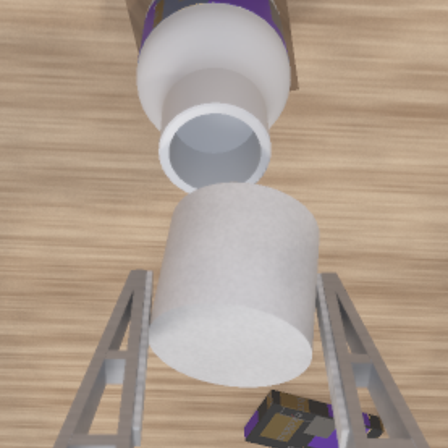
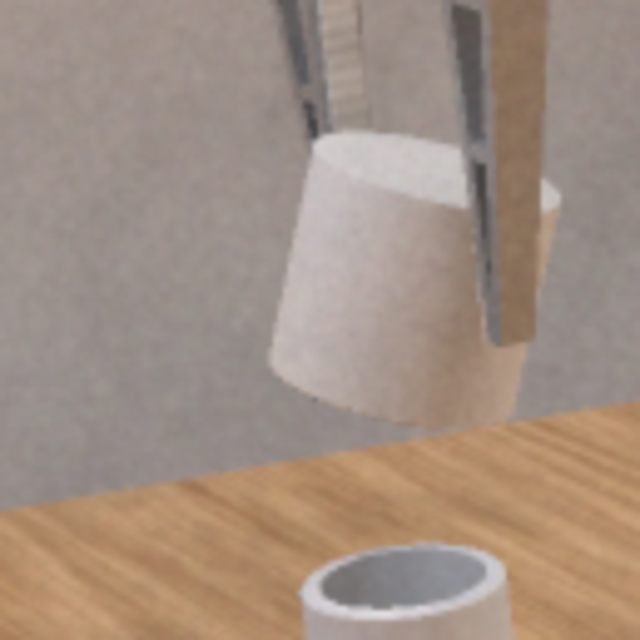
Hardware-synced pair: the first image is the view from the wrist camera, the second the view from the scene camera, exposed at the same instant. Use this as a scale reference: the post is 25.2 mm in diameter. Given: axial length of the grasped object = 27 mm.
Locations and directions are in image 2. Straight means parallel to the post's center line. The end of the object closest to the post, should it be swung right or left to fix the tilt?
It should be swung right.

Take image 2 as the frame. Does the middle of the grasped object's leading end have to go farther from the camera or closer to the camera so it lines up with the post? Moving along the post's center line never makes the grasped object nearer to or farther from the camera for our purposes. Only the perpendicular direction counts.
closer

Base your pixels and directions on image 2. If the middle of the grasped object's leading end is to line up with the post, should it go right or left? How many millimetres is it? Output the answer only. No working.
1.2 mm left

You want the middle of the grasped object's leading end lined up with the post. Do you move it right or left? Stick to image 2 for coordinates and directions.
left
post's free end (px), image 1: (214, 153)
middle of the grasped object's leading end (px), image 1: (244, 229)
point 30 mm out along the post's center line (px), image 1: (216, 235)
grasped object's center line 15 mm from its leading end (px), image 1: (236, 291)
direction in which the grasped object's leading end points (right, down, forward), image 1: [0.14, -0.75, 0.65]
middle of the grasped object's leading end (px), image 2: (390, 386)
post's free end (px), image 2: (403, 578)
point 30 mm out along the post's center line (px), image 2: (376, 342)
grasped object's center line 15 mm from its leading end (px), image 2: (416, 268)
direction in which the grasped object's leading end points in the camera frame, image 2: [-0.23, 0.90, 0.37]
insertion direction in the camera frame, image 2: [0.08, 0.91, 0.41]
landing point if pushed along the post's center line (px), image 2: (410, 557)
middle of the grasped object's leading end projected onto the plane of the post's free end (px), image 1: (240, 170)

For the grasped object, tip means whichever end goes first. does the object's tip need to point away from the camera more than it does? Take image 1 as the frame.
yes

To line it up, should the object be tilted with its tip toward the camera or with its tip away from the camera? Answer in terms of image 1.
Tilt it 15.8° with its tip away from the camera.
